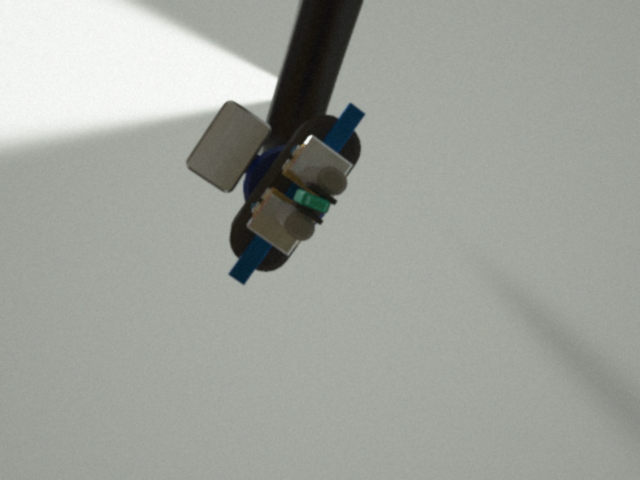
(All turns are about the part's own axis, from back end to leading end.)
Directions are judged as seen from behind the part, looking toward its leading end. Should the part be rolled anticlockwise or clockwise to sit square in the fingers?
Anticlockwise
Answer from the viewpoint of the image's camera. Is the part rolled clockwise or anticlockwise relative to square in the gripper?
Anticlockwise
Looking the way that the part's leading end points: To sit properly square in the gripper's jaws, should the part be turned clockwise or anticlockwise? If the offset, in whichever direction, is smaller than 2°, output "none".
Anticlockwise
